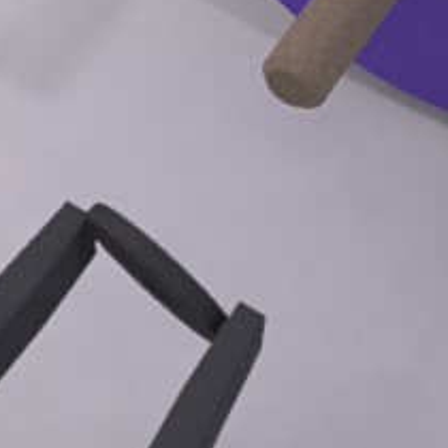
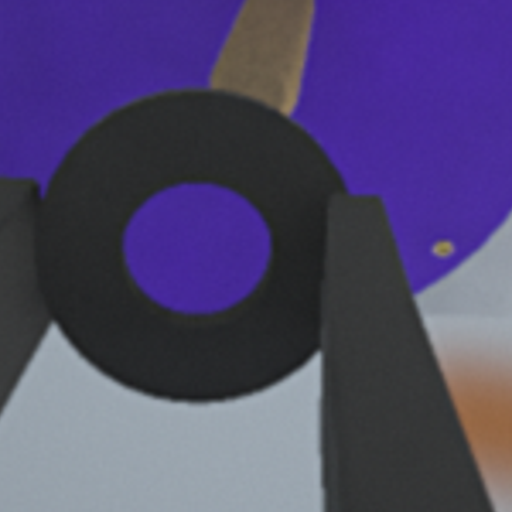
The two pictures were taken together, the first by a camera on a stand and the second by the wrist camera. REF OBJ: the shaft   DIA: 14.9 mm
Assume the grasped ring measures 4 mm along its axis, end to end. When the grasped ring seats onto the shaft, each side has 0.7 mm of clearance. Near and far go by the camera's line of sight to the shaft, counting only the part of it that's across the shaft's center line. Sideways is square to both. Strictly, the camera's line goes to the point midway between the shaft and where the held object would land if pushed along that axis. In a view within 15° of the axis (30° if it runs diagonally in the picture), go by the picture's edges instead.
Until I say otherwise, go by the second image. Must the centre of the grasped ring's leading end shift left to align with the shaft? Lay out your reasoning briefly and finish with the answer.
Leading end at (197, 245), shaft at (252, 93)
Gap along the axis ≈ 48.0 mm
Pushed straight on, it lands at (248, 87)
Its miss has a component of 5.5 px left
Scale that way ≈ 6.14 px/mm
Offset = 5.5 / 6.14 = 0.9 mm
Answer: No

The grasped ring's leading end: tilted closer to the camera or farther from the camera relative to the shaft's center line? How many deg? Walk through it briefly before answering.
Leading end at (197, 245)
10 mm back along its center line: (198, 276)
If it were straight, that would be at (181, 297)
The difference has a component of 22.7 px closer to the camera
At about 7.87 px/mm, that's 22.7 / 7.87 = 2.9 mm
Its back end leans asin(2.9 / 10) = 17° that way, so its leading end points farther from the camera
Answer: 17° farther

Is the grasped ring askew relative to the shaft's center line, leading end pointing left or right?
Left

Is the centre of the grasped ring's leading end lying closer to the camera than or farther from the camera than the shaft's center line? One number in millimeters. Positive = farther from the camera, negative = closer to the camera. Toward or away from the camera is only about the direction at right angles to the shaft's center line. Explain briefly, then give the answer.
The second image: leading end at (197, 245), shaft at (252, 93)
The first image: leading end at (164, 266), shaft at (288, 88)
Let g be the gap along the axis, d the offset away from the second image's camera, and s the offset to the right in the second image
s ≈ -0.9 mm
In the second image it looks 18.0 mm out along the axis: 0.39 g + 0.92 d + 0.01 s = 18.0
In the first image it looks 40.6 mm out along the axis: 0.84 g - 0.55 d - 0.02 s = 40.6
Solving: g = 47.8 mm, d = -0.7 mm
Answer: -0.7

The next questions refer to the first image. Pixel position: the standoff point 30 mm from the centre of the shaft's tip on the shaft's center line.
(212, 193)

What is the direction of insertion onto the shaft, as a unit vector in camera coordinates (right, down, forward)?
[0.55, -0.72, 0.43]

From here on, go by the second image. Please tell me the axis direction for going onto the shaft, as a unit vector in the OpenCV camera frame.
[-0.02, -0.42, 0.91]

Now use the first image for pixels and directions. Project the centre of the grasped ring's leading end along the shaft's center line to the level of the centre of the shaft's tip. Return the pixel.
(290, 93)

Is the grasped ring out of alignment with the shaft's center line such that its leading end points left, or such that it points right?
Right

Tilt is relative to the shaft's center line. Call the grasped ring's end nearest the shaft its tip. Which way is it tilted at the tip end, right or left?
right
